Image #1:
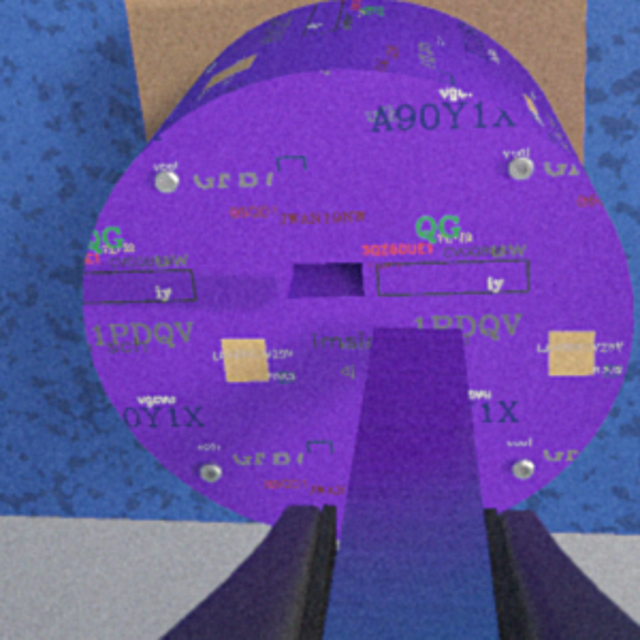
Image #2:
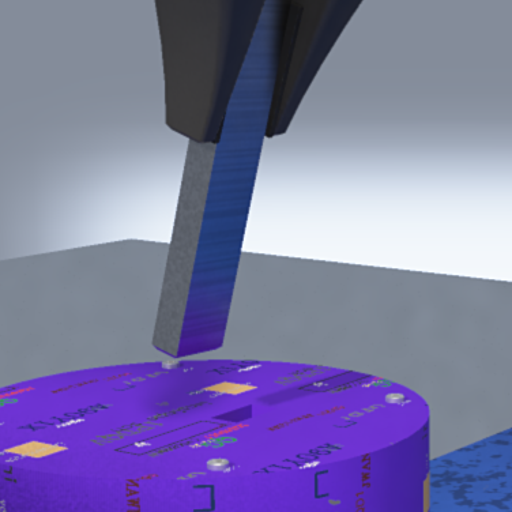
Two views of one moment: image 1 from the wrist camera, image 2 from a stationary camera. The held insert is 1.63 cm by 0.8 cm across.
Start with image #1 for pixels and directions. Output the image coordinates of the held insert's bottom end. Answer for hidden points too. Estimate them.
(418, 346)
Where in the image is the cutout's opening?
(324, 280)
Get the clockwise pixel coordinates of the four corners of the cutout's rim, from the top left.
(283, 264), (362, 261), (364, 296), (287, 298)
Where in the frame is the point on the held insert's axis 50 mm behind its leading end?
(414, 528)
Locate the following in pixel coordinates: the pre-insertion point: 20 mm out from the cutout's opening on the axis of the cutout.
(314, 343)
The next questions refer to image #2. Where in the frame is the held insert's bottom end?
(186, 349)
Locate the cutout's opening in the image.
(244, 413)
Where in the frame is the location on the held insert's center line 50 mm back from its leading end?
(225, 146)
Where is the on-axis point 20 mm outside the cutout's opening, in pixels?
(242, 334)
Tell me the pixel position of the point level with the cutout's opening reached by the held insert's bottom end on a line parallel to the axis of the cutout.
(189, 429)
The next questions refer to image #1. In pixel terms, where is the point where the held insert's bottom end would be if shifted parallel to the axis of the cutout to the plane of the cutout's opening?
(416, 284)
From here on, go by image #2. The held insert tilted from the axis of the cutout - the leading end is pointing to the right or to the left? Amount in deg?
Left, 12 degrees
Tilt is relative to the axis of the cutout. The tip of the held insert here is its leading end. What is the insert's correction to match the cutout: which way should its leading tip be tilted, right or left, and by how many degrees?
Right, 12 degrees
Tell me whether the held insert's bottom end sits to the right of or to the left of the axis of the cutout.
Left
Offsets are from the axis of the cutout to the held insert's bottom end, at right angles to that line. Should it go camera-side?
No.
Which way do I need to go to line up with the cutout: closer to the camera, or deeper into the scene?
Deeper into the scene.
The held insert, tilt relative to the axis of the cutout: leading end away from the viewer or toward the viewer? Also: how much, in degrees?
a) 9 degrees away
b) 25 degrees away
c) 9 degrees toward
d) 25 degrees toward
a
